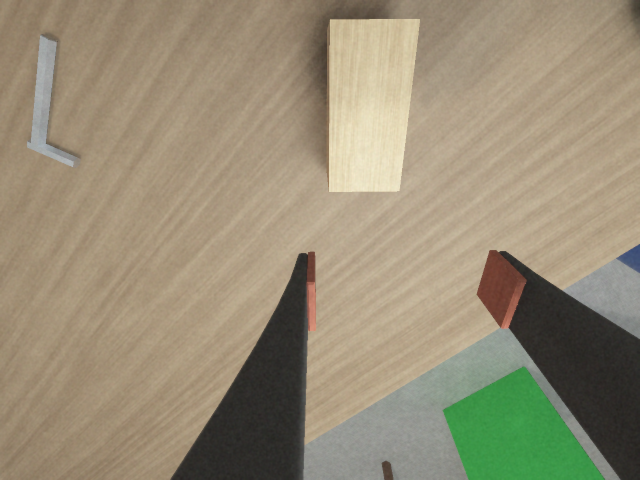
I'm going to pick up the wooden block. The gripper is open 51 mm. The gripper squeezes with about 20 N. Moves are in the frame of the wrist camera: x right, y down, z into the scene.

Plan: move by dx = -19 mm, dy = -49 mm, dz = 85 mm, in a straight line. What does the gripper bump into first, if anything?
Nothing

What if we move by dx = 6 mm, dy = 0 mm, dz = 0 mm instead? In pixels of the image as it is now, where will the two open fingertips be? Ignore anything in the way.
(336, 274) and (502, 272)

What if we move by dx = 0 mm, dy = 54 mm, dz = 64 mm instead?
(317, 366) and (416, 364)

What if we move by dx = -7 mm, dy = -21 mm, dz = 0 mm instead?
(294, 205) and (460, 203)

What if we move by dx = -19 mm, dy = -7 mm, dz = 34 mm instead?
(270, 248) and (393, 246)
